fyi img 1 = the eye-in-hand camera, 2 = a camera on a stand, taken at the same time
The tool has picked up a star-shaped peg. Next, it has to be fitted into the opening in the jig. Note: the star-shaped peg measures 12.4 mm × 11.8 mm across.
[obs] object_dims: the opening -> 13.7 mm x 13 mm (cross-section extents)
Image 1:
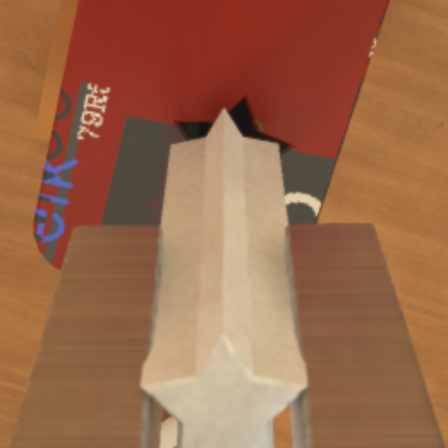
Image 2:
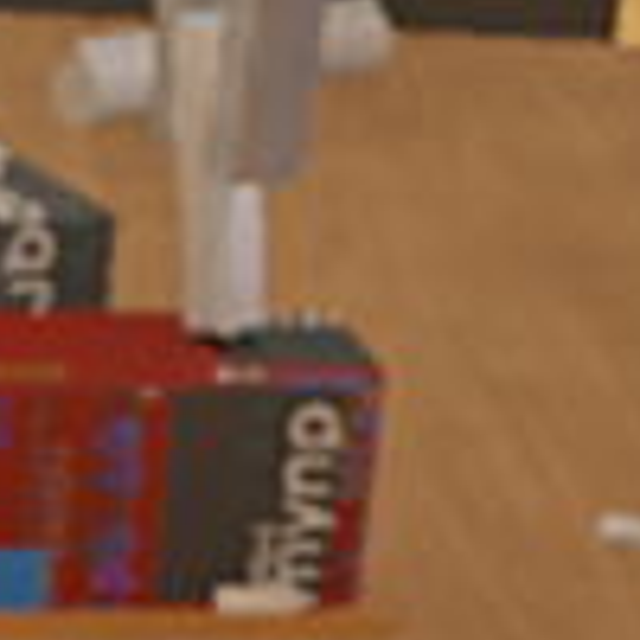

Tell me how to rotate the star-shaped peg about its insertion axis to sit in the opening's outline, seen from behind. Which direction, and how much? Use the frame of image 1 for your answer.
Clockwise, 14 degrees
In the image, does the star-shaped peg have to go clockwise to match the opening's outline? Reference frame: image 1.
Yes.
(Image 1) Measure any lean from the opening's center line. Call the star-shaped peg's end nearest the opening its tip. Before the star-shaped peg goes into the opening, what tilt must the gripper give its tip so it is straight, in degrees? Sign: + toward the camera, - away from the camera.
+9°
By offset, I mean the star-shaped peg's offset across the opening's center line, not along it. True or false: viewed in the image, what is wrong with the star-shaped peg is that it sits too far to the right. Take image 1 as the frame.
False
